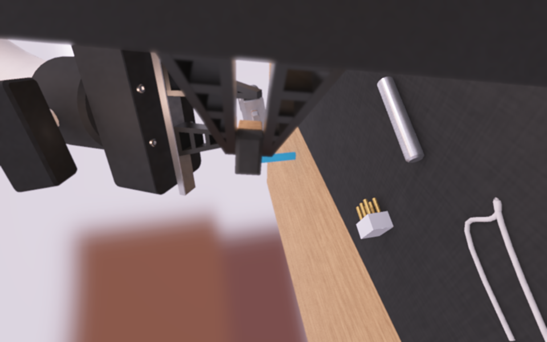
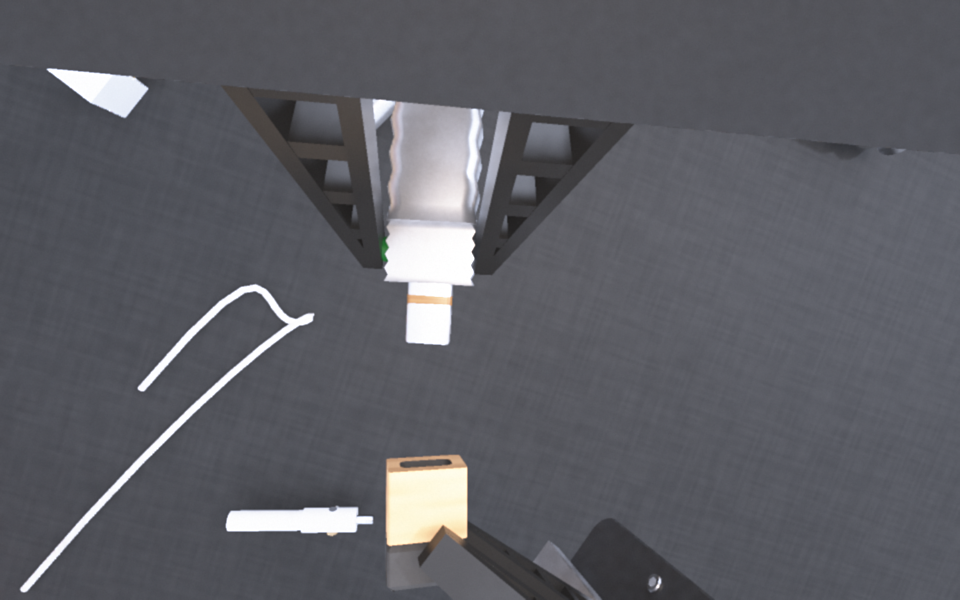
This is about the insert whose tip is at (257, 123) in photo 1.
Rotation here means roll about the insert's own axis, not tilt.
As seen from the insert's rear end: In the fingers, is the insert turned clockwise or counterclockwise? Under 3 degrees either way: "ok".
Clockwise
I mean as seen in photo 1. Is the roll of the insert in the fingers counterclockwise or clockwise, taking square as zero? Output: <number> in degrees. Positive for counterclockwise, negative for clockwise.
8
